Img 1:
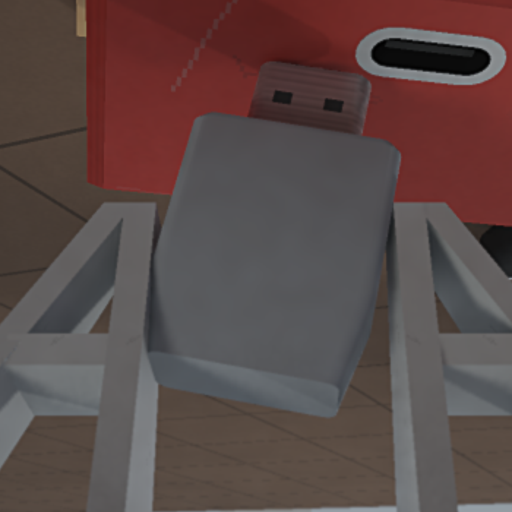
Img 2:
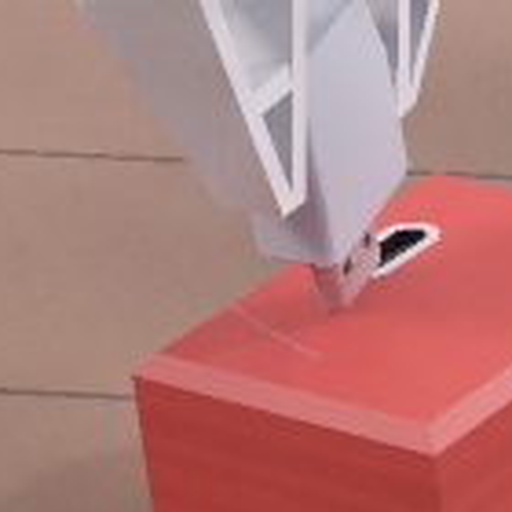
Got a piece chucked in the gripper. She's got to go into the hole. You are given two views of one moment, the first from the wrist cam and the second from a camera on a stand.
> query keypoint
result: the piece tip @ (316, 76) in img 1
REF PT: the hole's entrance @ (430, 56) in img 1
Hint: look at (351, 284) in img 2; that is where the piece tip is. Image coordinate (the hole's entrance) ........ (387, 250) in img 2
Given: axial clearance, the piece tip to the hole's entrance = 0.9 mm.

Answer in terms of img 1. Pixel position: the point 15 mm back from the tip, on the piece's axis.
(274, 251)
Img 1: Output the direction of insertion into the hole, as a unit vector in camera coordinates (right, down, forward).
[0.00, -0.87, 0.49]
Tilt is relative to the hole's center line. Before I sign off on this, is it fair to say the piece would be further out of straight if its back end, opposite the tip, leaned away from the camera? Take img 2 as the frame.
No
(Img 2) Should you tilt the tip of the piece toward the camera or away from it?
toward
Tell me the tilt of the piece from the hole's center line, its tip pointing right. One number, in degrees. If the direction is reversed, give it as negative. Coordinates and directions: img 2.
5
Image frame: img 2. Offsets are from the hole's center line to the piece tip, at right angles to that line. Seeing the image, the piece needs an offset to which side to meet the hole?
The right
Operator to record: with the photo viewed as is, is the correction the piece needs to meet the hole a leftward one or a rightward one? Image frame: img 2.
Rightward
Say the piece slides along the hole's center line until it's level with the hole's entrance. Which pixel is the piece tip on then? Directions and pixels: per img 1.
(315, 66)
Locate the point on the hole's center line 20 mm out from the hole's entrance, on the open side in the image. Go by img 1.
(454, 300)
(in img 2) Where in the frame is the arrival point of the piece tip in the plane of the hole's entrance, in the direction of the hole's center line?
(352, 295)
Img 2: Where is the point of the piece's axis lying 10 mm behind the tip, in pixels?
(329, 183)
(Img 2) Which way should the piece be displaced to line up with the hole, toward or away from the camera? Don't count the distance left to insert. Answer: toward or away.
away
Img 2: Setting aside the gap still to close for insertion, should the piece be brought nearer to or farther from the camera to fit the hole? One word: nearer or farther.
farther
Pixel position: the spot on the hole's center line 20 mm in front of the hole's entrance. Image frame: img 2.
(363, 21)
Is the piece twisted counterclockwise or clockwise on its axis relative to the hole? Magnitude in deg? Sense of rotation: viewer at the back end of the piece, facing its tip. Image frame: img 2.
10° counterclockwise
